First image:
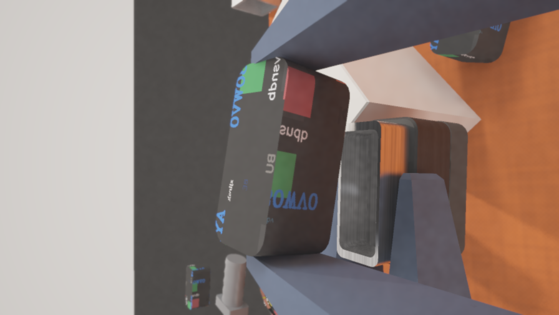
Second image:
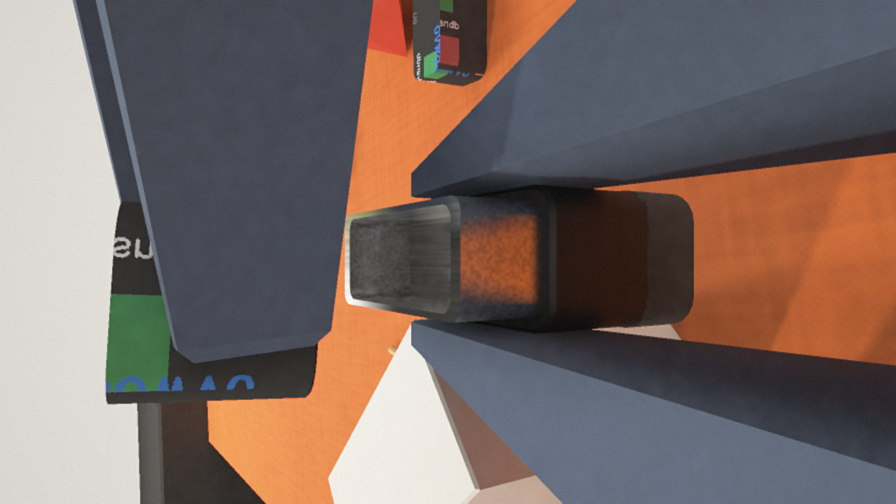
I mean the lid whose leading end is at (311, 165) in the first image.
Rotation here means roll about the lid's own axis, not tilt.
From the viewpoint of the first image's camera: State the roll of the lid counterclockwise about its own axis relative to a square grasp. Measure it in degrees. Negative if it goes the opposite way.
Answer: -3
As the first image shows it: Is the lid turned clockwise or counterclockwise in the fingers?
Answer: Clockwise
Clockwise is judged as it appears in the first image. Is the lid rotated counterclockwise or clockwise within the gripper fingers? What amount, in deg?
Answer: Clockwise, 3 deg
